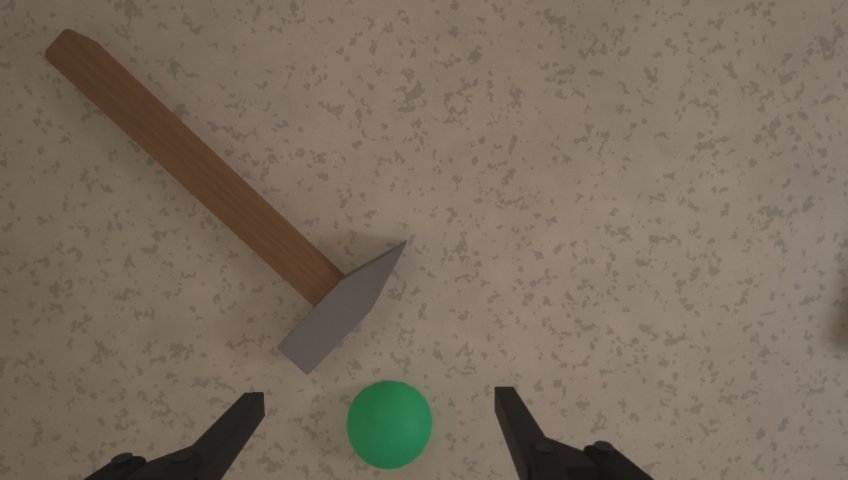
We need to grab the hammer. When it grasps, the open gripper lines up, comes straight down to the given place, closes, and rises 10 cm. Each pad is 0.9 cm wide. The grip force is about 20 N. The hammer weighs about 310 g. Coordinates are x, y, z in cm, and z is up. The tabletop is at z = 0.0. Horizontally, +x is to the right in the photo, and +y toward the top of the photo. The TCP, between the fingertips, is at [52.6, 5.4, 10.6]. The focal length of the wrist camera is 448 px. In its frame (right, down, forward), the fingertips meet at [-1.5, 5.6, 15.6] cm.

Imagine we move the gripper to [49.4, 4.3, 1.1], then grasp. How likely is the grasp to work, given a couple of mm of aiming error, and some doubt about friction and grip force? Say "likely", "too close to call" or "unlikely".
too close to call
